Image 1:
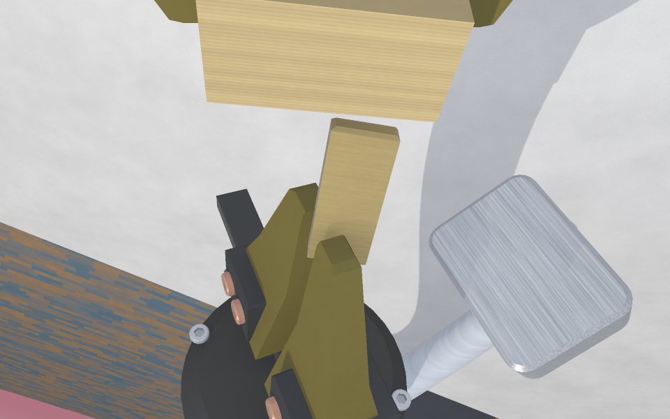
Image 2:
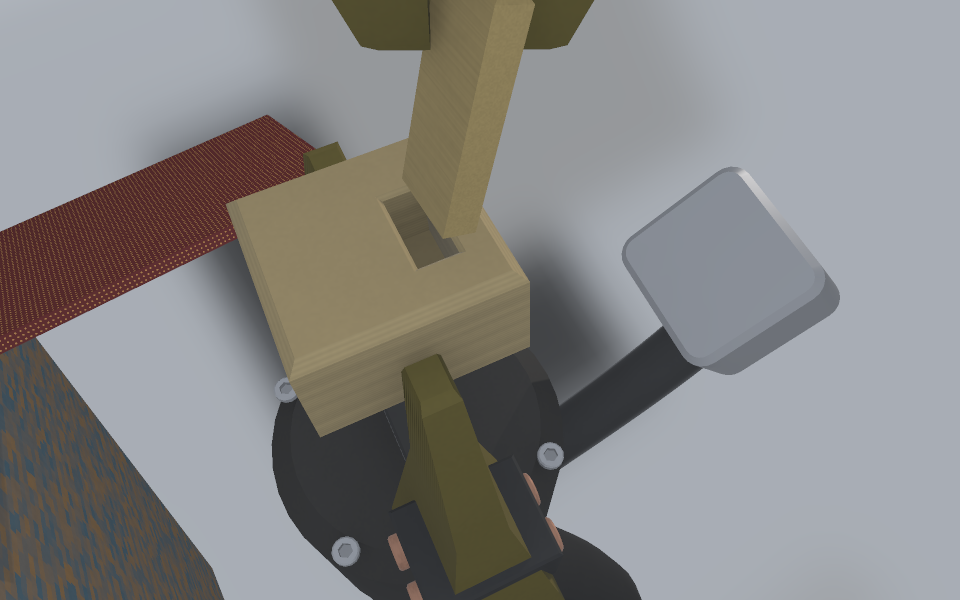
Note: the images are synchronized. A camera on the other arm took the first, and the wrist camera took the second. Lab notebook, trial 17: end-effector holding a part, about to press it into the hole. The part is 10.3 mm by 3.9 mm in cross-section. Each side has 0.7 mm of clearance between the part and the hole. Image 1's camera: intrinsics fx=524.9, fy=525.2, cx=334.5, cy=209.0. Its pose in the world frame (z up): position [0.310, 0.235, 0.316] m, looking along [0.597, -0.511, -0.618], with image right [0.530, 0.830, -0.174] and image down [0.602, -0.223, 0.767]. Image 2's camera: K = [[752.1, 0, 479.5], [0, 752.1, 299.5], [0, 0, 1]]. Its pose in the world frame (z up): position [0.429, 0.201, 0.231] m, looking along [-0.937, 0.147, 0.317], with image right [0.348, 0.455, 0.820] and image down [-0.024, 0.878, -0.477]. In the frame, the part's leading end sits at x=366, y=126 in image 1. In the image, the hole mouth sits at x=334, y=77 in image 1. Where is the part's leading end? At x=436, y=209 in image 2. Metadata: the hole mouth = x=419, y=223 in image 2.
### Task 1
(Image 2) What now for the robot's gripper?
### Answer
Swing the part's tail end 16° to the left and 8° nearer to the camera, pivoting on its leading end. Roll it 3° clockwise, as seen from its tail end. Move the part 0.002 m to the left and 0.005 m further from the camera. Then guide it straight in.
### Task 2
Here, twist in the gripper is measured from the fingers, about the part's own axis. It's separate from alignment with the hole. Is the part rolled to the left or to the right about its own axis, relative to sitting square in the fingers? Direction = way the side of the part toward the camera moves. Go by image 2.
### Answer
right
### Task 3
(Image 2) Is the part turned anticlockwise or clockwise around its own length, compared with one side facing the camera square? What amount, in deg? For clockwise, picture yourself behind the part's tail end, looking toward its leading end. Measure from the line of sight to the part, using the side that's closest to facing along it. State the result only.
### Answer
33° anticlockwise
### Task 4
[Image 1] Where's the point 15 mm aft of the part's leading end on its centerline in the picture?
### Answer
x=347, y=207
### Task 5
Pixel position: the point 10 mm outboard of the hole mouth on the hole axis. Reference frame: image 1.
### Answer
x=326, y=129
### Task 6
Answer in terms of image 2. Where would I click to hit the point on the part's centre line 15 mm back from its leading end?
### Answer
x=462, y=85
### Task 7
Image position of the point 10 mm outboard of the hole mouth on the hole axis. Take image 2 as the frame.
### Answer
x=408, y=163
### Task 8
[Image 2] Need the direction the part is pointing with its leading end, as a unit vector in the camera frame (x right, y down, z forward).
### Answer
[-0.20, 0.69, 0.69]
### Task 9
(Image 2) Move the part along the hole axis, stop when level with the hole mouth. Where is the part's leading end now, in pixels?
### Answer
x=443, y=254
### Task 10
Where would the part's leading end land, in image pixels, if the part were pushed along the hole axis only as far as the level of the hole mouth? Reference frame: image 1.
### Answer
x=375, y=85
